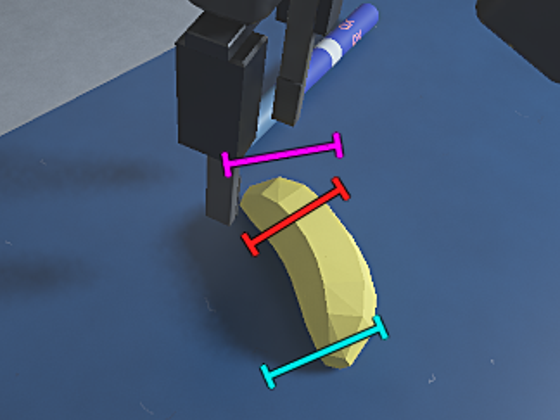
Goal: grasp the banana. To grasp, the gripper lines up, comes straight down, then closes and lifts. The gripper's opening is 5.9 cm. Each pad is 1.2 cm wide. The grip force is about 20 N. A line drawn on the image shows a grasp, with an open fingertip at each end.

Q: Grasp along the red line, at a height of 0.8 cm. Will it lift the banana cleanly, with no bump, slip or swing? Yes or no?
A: Yes
